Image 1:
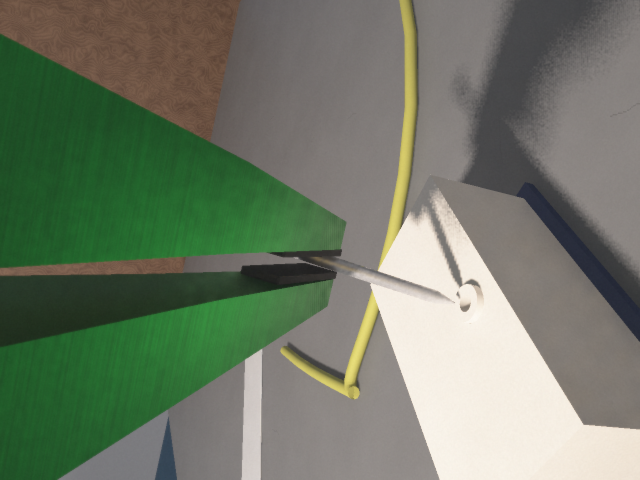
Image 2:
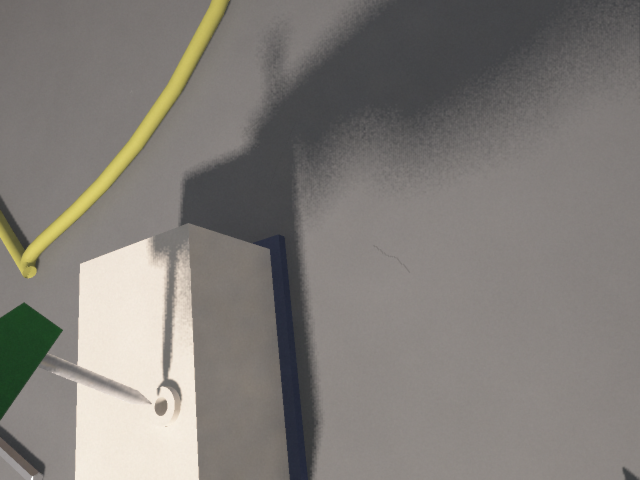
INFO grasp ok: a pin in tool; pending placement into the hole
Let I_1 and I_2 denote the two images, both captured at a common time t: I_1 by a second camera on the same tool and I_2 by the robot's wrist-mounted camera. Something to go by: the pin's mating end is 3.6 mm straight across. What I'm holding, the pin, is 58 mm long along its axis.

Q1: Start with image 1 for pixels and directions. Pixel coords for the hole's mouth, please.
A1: [465, 303]
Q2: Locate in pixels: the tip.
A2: [454, 303]
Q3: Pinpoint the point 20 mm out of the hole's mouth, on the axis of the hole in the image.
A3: [399, 292]
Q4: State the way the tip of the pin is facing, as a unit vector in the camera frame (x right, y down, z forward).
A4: [0.95, 0.31, 0.01]
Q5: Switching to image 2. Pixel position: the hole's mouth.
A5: [161, 406]
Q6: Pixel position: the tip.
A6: [151, 403]
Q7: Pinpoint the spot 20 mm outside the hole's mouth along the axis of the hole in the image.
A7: [96, 408]
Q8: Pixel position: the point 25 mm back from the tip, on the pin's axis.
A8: [67, 369]
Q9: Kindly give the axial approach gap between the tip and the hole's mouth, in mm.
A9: 2.1 mm
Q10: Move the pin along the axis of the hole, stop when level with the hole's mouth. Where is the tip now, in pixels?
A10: [157, 403]
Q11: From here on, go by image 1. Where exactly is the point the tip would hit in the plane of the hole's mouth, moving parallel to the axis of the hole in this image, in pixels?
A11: [461, 304]
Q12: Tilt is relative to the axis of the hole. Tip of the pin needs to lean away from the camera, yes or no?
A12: Yes
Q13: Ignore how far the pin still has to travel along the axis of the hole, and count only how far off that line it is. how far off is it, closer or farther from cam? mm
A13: farther, 1.6 mm
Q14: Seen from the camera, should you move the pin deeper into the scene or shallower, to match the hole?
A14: Shallower
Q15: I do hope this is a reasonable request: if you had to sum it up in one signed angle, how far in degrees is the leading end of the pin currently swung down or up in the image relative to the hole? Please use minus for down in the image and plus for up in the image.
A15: -9°
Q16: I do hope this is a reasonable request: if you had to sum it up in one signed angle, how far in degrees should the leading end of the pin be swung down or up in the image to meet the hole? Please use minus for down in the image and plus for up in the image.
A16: +9°
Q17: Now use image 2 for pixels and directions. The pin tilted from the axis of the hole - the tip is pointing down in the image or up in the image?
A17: Down
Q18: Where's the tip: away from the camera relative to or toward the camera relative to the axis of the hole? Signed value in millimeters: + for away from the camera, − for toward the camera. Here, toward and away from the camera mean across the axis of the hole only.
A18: 1.5
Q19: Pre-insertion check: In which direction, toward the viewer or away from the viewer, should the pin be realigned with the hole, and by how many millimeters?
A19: Toward the viewer, 1.5 mm
